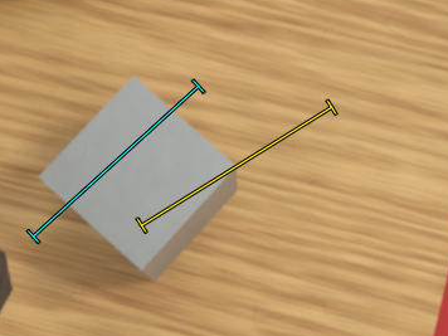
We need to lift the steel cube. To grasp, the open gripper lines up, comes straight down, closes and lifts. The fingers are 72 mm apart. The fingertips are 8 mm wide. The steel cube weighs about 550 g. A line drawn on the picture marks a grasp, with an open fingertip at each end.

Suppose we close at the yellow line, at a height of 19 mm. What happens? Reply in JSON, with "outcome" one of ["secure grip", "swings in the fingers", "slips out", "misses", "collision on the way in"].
{"outcome": "collision on the way in"}
